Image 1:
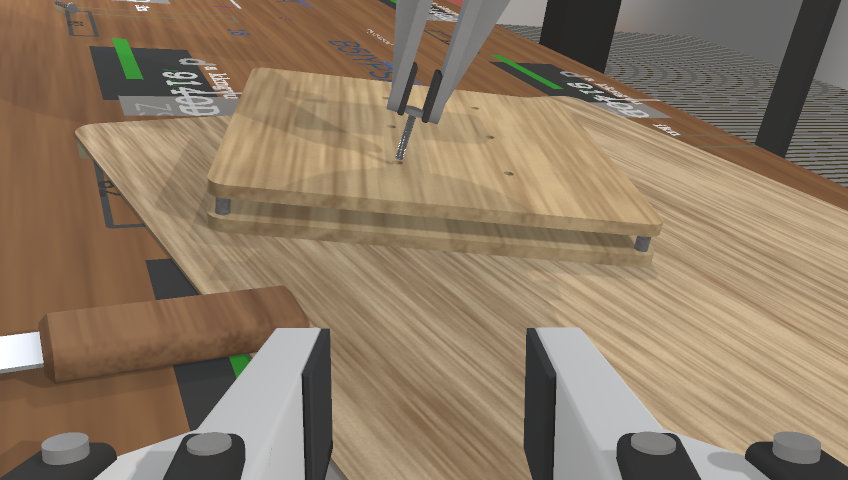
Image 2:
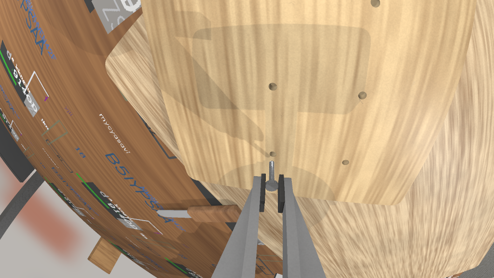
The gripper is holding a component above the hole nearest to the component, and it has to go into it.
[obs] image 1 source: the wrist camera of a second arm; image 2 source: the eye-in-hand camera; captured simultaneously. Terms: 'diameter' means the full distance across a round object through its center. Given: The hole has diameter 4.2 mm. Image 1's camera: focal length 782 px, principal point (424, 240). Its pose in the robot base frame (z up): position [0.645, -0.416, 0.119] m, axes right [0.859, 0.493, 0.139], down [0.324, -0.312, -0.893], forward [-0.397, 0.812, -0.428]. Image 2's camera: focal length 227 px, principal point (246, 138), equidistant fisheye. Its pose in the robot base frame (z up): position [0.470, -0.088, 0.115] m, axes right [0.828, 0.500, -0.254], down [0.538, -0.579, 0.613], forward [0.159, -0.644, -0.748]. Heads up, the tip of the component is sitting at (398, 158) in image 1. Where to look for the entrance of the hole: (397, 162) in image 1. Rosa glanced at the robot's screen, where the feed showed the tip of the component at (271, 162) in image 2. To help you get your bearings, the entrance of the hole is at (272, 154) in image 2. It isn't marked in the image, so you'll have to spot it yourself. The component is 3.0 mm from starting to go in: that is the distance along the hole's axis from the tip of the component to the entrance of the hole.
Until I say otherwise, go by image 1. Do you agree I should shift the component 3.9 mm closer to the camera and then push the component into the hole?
Not yet. That move goes the wrong way. Tilt the component's rear end 10 degrees left and 4 degrees closer to the camera, pivoting on its leading end. Shift the component 3.9 mm farther from the camera. Then slide it straight in.
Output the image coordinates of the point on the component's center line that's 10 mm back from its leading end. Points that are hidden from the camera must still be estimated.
(406, 133)
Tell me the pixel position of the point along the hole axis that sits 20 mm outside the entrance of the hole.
(404, 111)
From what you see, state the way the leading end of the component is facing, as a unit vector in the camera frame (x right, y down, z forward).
[-0.31, 0.88, 0.35]
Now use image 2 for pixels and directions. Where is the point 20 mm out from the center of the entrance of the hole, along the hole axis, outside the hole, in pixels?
(266, 179)
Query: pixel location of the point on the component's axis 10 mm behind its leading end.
(271, 174)
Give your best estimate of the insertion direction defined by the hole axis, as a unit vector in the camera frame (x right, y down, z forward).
[0.25, -0.61, 0.75]
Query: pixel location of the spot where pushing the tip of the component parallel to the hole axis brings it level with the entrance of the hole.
(272, 159)
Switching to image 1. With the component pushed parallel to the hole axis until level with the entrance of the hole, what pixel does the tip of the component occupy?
(397, 166)
